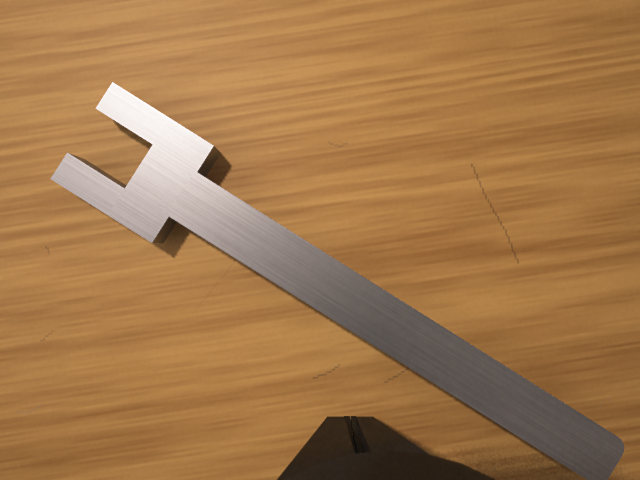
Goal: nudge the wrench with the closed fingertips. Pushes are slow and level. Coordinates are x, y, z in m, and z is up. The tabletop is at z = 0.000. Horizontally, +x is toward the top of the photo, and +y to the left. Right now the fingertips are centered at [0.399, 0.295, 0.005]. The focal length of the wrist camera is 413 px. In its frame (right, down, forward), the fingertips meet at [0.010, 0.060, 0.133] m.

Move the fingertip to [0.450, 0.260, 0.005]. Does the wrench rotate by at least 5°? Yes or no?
Yes
